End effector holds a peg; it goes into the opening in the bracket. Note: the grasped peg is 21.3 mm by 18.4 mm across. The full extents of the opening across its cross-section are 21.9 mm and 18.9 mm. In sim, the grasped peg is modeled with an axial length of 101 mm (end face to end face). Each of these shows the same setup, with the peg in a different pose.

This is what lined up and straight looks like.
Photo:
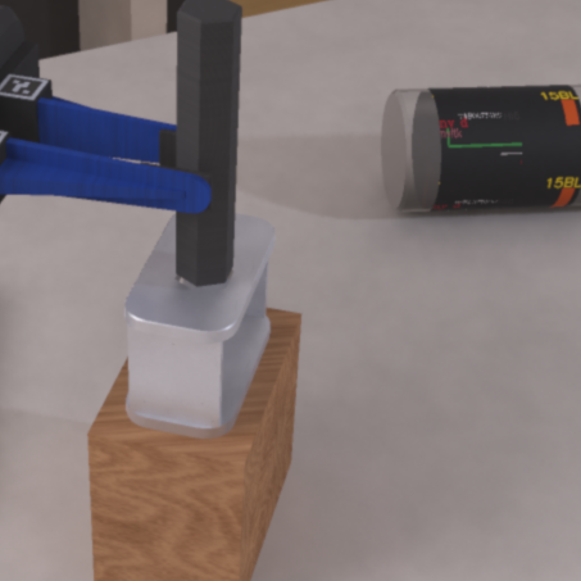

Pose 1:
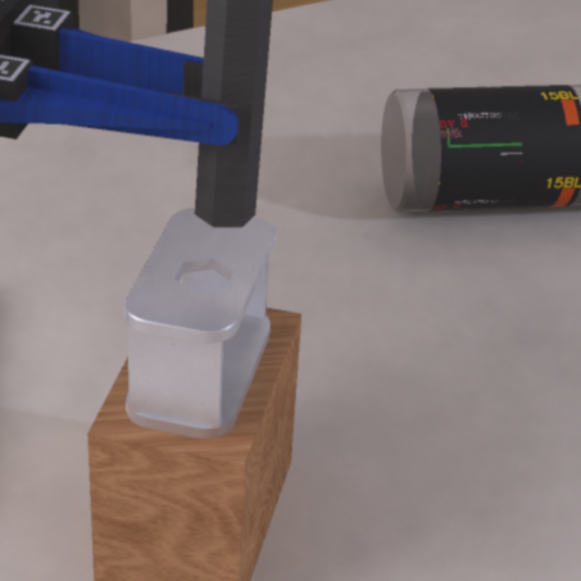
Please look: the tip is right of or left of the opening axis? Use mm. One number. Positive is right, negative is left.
6.6
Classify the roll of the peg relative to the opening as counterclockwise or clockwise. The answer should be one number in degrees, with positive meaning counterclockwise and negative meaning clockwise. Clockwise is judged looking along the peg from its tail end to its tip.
-9.7
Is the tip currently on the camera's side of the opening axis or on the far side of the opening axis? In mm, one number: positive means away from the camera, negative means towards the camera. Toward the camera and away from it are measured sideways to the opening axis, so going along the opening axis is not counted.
-1.3
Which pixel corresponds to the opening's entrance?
(204, 274)
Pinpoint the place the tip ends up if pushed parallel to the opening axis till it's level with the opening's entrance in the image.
(223, 277)

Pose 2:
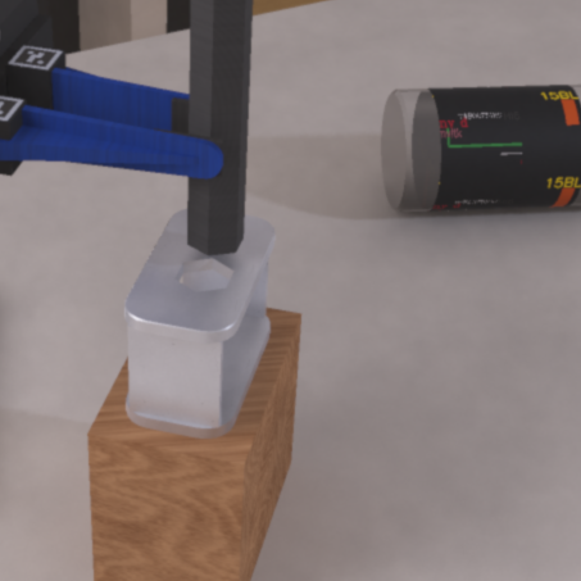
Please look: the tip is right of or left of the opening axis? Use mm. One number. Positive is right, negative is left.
3.7
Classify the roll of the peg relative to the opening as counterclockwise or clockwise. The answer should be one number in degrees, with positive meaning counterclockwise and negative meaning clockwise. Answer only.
0.0
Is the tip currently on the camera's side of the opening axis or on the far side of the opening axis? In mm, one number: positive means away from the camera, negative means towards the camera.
12.4
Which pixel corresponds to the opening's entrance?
(204, 274)
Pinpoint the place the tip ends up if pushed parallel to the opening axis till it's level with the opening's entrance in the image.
(215, 255)

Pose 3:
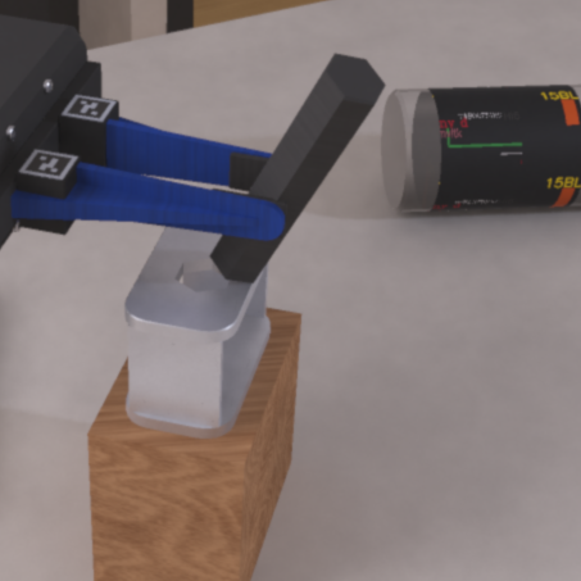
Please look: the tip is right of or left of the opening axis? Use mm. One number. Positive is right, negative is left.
11.2
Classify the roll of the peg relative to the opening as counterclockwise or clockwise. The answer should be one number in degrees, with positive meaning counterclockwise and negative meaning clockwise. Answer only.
-5.6
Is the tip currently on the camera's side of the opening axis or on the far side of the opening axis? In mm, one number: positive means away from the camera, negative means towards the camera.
2.5
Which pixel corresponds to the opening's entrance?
(204, 274)
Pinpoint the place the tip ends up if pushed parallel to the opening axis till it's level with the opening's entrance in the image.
(236, 271)

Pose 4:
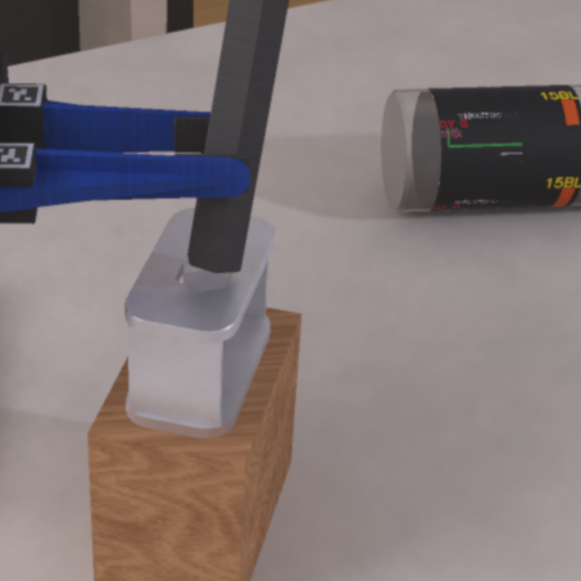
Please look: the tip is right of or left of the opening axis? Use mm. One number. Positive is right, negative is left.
3.1
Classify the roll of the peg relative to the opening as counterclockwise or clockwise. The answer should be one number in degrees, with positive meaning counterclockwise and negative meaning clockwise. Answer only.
18.2
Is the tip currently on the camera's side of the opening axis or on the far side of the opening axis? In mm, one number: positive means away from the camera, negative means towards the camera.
-3.2
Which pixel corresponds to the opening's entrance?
(204, 274)
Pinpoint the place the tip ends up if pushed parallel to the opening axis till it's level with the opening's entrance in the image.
(213, 280)

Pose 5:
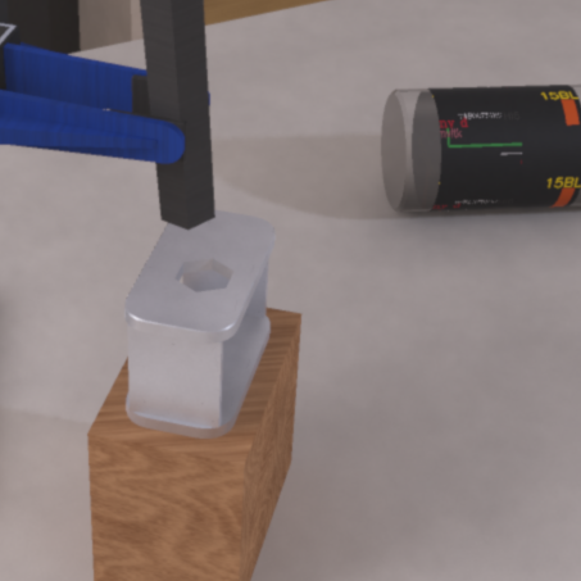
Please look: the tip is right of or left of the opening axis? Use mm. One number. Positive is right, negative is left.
-6.2
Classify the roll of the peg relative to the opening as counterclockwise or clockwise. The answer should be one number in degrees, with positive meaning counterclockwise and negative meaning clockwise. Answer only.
17.0
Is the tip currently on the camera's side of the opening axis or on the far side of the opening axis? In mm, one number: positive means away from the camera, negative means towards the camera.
-4.3
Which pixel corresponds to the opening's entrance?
(204, 274)
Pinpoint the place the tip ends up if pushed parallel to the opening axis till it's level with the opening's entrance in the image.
(187, 281)

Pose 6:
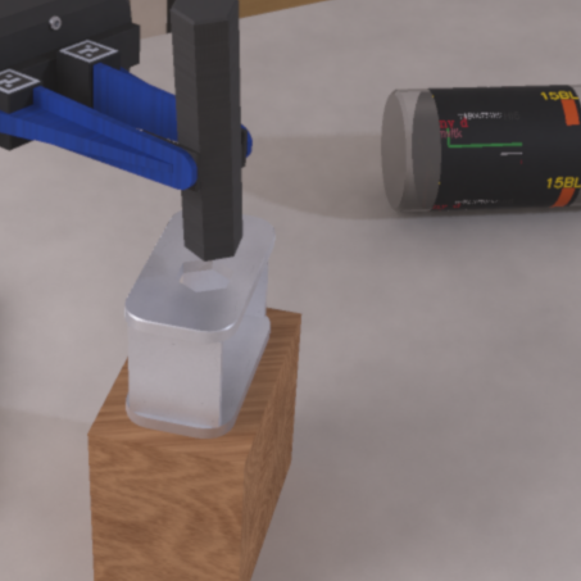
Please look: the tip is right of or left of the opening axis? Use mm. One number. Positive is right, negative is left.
3.0
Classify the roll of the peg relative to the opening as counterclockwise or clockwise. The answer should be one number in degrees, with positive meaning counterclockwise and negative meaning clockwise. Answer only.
-2.2
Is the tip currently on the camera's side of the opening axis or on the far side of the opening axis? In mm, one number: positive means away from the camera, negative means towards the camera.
2.2
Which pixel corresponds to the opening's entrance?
(204, 274)
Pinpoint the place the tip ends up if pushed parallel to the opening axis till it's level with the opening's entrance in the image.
(213, 271)

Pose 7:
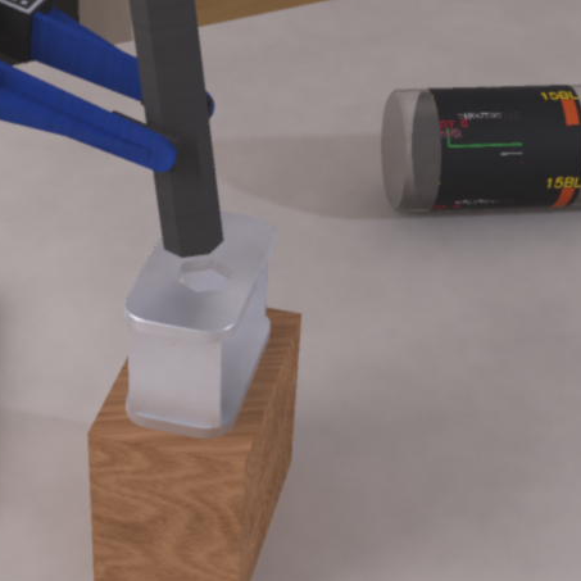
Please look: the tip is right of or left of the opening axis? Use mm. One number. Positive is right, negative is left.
-3.9
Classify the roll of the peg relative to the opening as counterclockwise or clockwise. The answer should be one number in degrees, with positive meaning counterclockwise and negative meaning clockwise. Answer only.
-9.0
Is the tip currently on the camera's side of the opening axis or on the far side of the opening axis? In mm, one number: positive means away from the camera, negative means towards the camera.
-1.6
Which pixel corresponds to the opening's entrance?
(204, 274)
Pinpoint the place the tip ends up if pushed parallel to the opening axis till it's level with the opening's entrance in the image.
(193, 277)
